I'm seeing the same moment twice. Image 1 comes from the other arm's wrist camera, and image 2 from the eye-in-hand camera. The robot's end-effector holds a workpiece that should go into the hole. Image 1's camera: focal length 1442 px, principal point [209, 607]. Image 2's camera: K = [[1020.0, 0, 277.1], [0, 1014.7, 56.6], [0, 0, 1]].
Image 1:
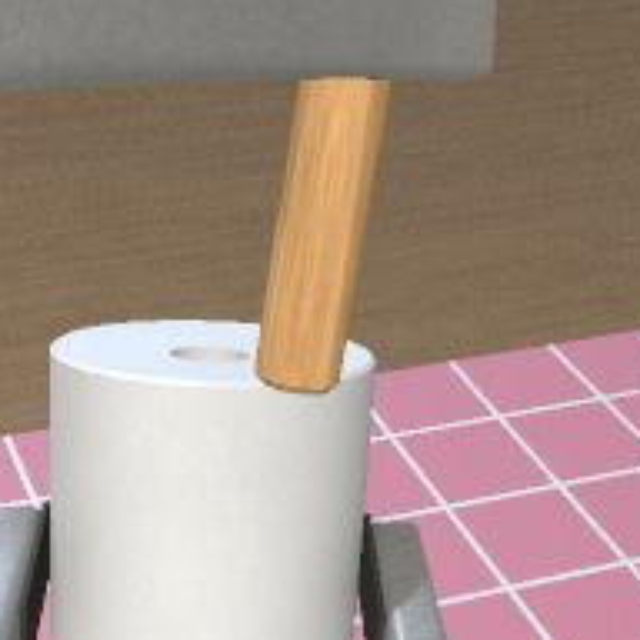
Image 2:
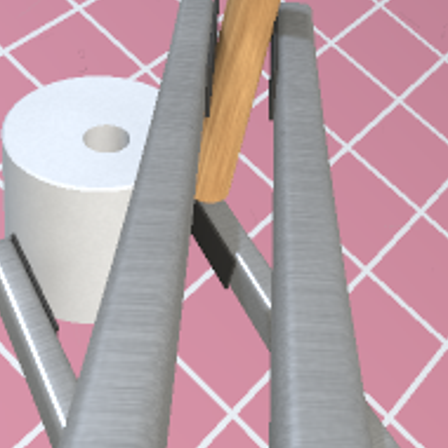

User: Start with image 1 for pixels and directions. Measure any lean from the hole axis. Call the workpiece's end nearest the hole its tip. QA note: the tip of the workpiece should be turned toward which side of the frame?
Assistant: Right

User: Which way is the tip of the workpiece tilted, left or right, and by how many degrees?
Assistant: Left, 6 degrees

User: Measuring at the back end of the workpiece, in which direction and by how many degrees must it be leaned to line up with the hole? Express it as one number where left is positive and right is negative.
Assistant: +6°

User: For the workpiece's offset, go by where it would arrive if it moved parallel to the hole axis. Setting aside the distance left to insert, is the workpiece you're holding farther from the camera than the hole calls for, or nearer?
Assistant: Nearer

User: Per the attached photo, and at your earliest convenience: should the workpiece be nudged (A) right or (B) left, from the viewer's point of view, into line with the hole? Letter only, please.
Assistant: B

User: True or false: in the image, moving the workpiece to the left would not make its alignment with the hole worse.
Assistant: True

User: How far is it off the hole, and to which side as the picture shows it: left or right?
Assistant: 8.5 mm to the right

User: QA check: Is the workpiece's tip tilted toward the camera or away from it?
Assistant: The tip is tilted 3° away from the camera.

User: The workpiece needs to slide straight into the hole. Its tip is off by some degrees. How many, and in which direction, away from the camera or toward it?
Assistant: 3 degrees, away from the camera.

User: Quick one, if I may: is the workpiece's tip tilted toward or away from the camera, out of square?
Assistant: Away
